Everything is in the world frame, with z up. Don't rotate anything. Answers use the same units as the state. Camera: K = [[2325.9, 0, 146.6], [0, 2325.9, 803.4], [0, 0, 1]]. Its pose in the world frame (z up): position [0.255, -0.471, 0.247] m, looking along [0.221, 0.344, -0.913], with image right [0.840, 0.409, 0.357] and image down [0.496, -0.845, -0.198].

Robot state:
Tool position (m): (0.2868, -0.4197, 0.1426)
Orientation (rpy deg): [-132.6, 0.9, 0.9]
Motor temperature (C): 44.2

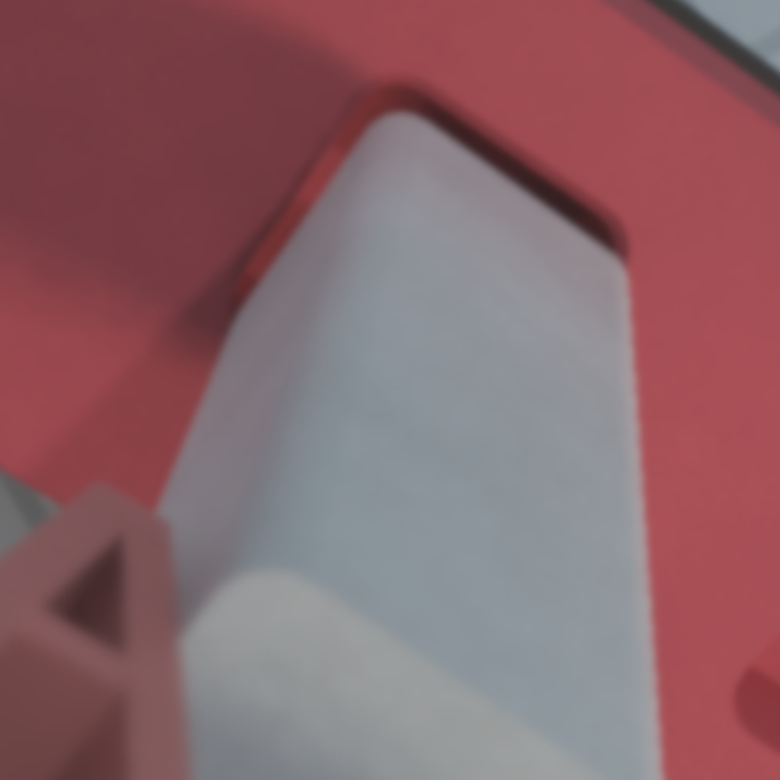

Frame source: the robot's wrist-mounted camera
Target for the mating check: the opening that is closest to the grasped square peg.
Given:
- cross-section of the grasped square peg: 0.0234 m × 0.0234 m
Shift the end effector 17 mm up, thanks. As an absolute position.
(0.2868, -0.4197, 0.1596)

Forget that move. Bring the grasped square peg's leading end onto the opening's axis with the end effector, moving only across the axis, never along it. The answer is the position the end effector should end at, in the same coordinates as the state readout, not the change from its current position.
(0.2866, -0.4197, 0.1426)
